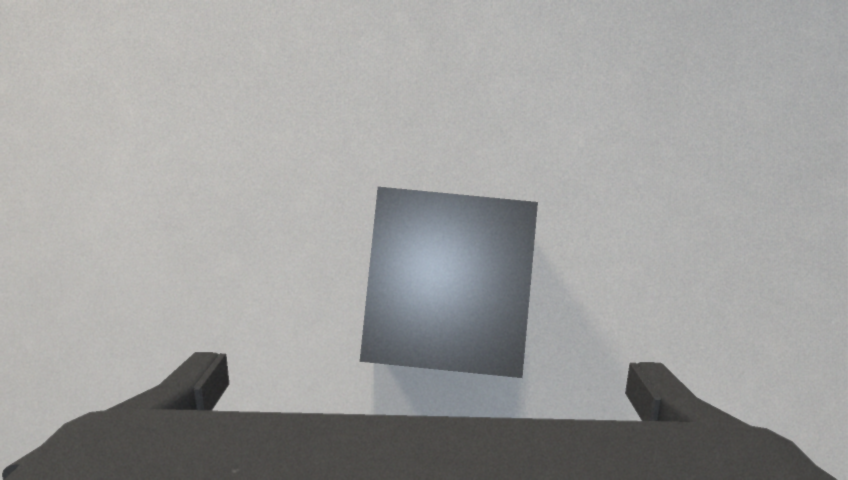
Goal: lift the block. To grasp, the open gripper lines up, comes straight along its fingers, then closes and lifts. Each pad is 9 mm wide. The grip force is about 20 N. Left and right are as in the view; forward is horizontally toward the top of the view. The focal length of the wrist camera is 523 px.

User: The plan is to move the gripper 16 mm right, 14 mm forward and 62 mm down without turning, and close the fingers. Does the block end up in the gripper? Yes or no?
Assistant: Yes

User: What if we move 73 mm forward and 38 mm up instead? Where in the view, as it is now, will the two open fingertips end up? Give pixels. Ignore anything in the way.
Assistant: (161, 33) and (692, 42)

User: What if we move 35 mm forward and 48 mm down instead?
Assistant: (281, 243) and (574, 249)

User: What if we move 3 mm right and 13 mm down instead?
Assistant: (256, 359) and (620, 368)

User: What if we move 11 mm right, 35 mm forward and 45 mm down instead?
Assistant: (309, 242) and (605, 248)

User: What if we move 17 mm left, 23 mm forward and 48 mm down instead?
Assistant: (233, 277) and (527, 284)

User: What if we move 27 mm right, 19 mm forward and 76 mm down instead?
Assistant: (366, 286) and (622, 292)
